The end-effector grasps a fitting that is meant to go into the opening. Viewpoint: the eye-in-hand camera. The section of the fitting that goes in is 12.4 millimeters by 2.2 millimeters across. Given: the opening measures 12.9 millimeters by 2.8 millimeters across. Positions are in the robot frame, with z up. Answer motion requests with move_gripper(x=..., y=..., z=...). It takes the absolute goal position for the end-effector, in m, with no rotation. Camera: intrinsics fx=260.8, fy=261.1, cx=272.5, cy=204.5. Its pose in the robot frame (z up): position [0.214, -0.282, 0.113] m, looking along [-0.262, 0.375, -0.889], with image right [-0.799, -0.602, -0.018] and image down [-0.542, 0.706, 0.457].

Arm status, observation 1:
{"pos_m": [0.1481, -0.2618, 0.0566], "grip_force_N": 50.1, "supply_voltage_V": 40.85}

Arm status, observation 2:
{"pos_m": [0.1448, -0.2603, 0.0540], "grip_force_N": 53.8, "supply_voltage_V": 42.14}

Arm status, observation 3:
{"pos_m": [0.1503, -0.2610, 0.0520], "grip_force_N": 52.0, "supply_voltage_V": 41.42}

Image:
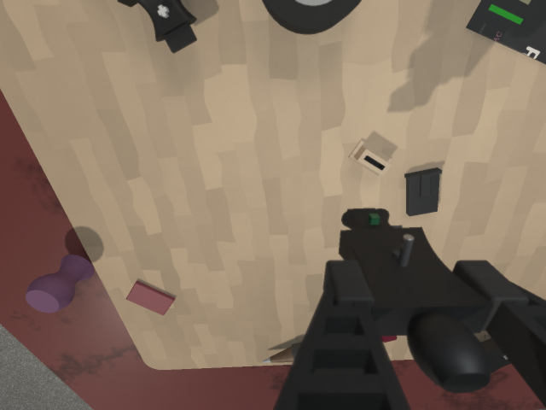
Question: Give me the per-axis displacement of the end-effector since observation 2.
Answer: [0.0055, -0.0007, -0.0020]
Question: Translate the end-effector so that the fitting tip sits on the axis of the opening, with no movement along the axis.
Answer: move_gripper(x=0.1447, y=-0.2790, z=0.0520)
